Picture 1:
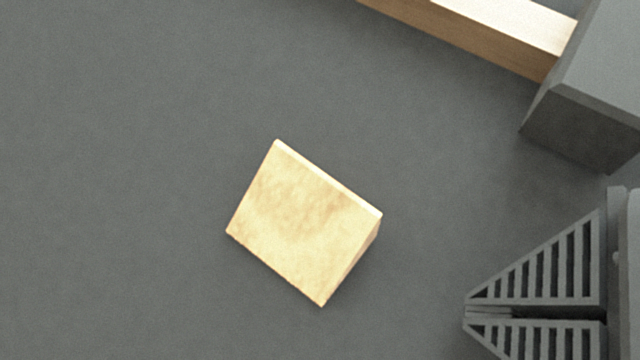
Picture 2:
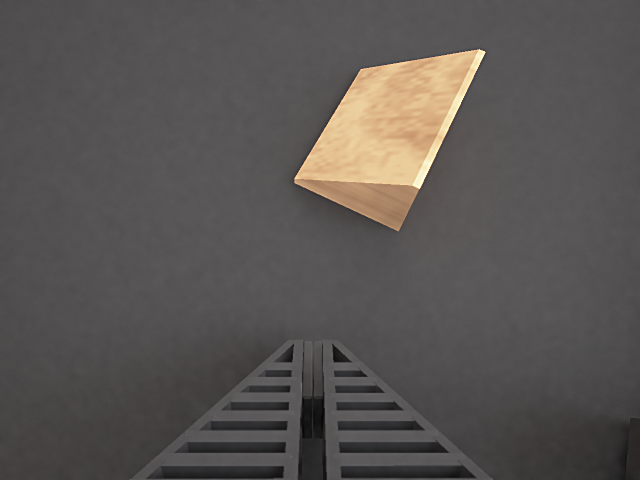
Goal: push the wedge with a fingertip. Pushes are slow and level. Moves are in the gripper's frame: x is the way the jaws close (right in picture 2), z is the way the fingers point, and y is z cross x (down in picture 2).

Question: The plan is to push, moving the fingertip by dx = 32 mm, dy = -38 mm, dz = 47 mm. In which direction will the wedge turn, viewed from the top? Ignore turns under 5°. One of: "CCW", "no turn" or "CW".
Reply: CCW

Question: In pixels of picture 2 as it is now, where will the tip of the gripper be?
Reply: [413, 164]

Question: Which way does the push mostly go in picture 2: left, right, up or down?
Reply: up

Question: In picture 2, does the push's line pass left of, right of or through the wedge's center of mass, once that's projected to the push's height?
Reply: Right of it

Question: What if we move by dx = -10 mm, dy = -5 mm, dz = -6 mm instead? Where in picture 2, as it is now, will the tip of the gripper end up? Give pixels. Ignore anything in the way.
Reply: [271, 363]

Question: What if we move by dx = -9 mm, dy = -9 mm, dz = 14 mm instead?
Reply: [282, 302]
